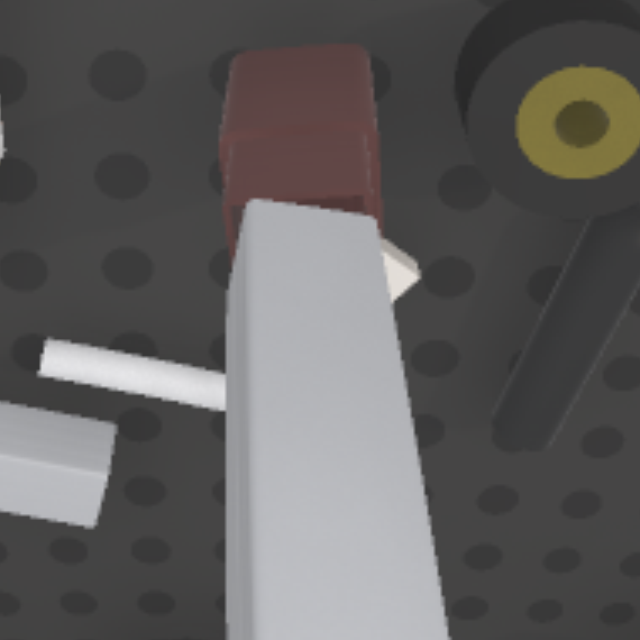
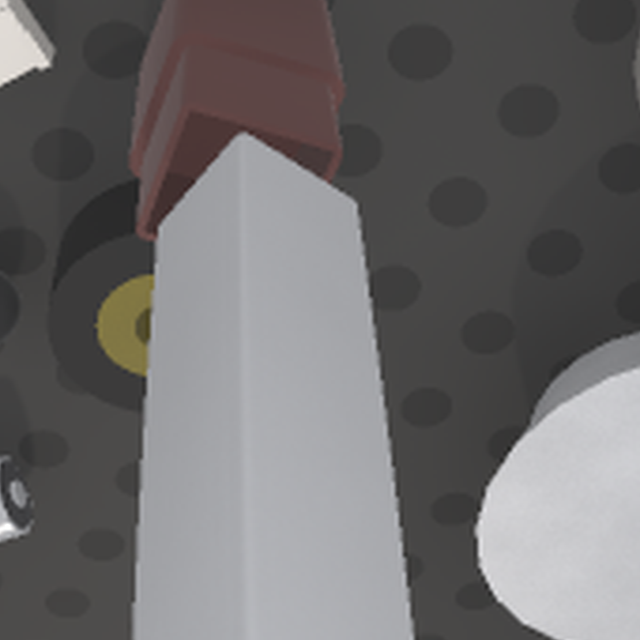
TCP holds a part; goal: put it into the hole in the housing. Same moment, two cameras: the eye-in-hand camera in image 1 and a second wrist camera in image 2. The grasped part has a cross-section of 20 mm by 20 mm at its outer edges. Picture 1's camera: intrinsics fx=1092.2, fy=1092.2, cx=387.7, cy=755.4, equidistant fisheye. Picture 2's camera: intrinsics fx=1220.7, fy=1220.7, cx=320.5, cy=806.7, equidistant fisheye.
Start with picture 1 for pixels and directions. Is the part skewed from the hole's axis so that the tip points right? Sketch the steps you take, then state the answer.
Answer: Tip at [300, 261]
50 mm back along its center line: [317, 482]
If it were straight, that would be at [299, 484]
The difference has a component of 17.8 px right
At about 8.22 px/mm, that's 17.8 / 8.22 = 2.2 mm
Its rear end leans asin(2.2 / 50) = 3° that way, so its tip points left
Answer: no
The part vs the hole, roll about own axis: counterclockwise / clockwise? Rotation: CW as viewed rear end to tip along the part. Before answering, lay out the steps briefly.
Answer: Across its tip, its midline runs from [235, 252] to [363, 270]
Matched to the hole, that would run from [235, 268] to [365, 254]
So it's rolled about 17° clockwise
Answer: clockwise
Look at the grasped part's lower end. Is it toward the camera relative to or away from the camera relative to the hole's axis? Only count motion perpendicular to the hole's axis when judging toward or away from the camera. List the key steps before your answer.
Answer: Picture 1: tip at [300, 261], hole at [302, 254]
Picture 2: tip at [256, 217], hole at [237, 191]
Let g be the gap along the axis, d the offset away from picture 1's camera, and s the offset to the right in picture 1
s ≈ -0.4 mm
In picture 1 it looks 1.1 mm out along the axis: 0.54 g + 0.84 d = 1.1
In picture 2 it looks 3.7 mm out along the axis: 0.49 g - 0.39 d + 0.78 s = 3.7
Solving: g = 6.1 mm, d = -2.6 mm
Answer: toward
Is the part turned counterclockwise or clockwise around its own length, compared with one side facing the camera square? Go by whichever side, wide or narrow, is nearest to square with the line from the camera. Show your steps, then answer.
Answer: Across its tip, its midline runs from [235, 252] to [363, 270]
Square to the camera, that would run from [235, 266] to [365, 256]
So it's rolled about 15° clockwise
Answer: clockwise
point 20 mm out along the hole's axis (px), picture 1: [302, 326]
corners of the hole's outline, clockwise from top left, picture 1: [230, 206], [364, 195], [370, 300], [245, 310]
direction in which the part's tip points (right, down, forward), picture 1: [-0.10, -0.85, 0.51]
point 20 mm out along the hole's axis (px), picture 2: [240, 267]
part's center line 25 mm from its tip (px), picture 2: [260, 329]
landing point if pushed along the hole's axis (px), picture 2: [255, 196]
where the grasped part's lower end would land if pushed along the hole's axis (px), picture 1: [300, 240]
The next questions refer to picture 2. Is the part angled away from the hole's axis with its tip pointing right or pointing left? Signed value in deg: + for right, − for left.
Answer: 1
